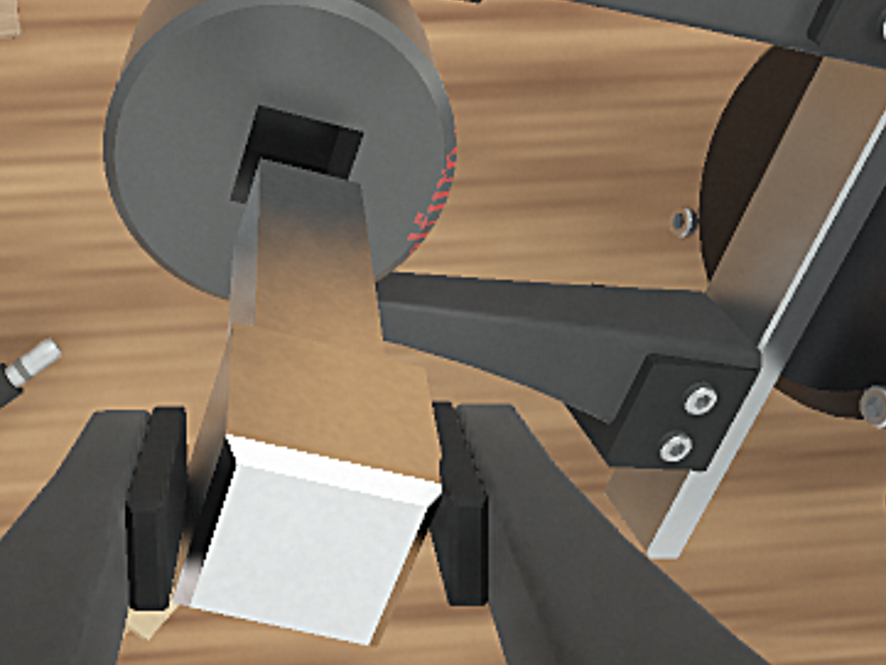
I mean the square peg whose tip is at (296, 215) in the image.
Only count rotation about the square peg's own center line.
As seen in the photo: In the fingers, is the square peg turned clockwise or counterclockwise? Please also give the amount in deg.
17 degrees clockwise
